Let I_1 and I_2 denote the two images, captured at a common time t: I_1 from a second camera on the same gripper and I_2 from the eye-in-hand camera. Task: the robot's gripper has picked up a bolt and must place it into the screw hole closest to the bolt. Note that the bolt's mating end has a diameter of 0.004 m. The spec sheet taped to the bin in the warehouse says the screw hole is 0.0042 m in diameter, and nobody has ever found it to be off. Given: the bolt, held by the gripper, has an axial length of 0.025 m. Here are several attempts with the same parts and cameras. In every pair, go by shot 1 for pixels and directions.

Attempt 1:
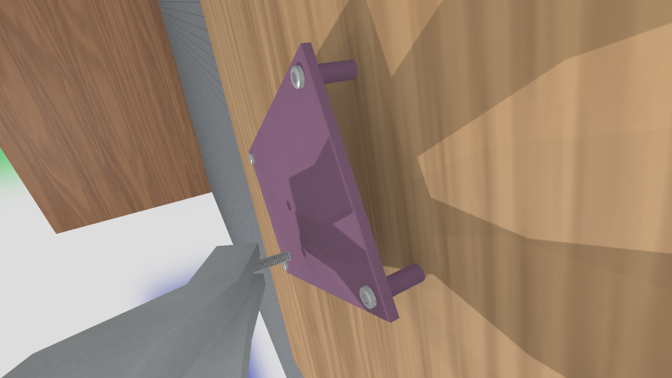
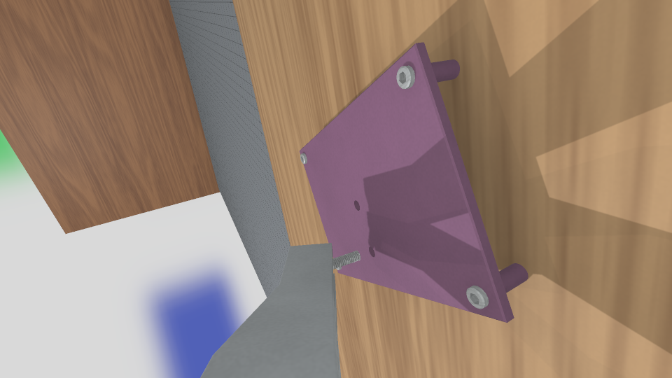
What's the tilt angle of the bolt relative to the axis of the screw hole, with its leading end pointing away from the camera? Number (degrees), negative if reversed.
0
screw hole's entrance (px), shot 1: (303, 251)

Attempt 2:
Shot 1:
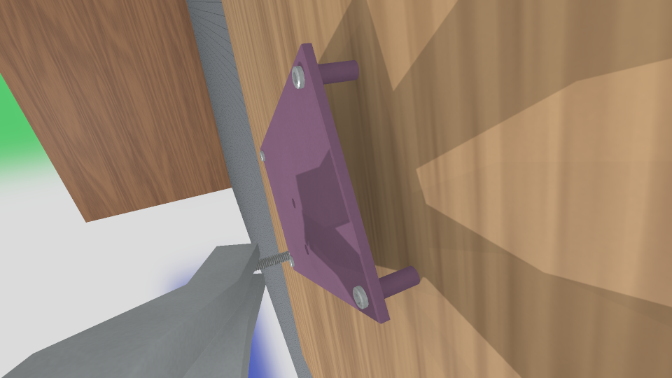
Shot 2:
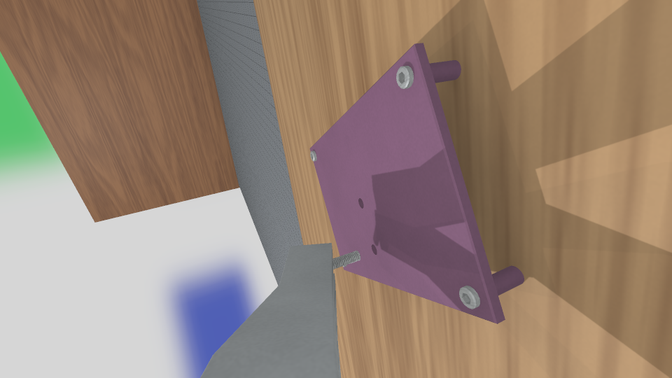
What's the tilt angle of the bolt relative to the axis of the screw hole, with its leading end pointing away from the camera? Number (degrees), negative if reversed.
3
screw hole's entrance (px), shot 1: (306, 249)

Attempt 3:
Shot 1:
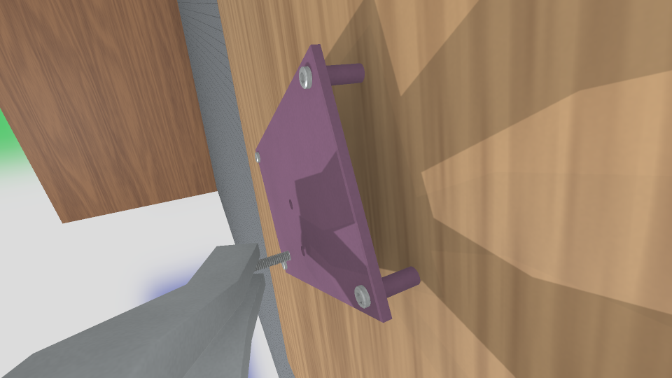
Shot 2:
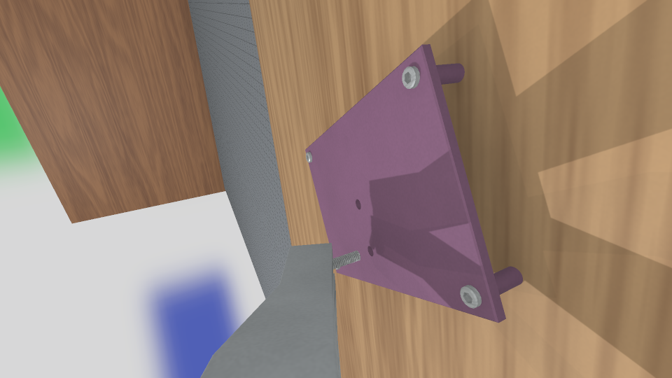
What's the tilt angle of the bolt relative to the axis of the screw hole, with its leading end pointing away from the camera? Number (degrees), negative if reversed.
0
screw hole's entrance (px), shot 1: (302, 251)

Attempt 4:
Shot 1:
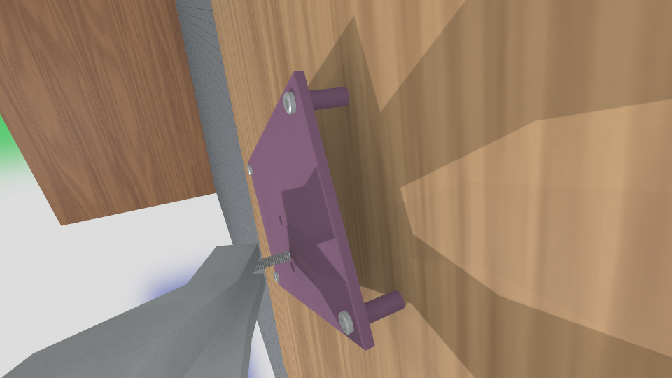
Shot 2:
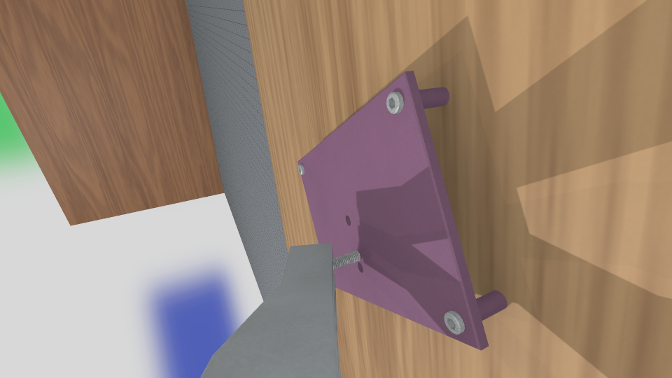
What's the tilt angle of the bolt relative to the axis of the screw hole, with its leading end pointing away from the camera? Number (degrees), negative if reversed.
0
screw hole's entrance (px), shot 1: (292, 267)

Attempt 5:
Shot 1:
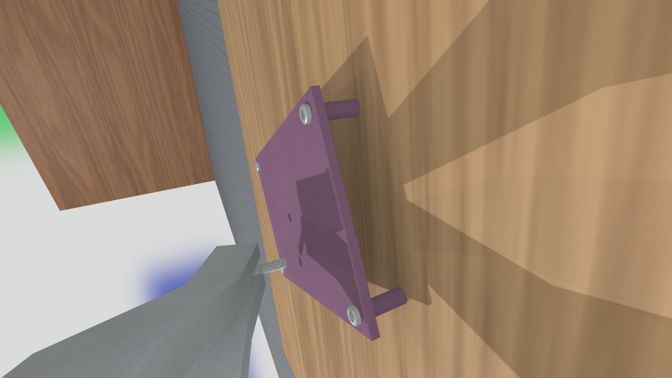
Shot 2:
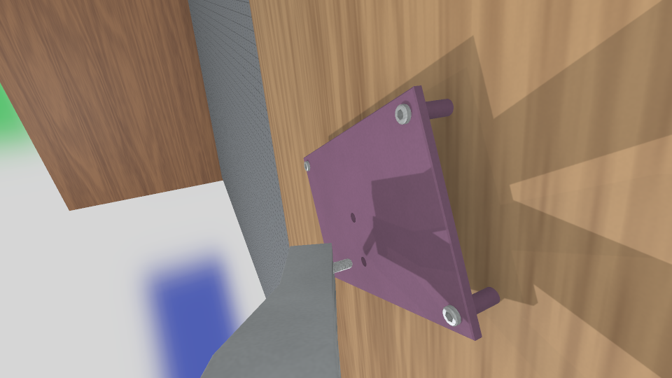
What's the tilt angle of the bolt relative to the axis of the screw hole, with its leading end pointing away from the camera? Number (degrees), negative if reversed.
28
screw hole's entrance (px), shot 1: (300, 261)
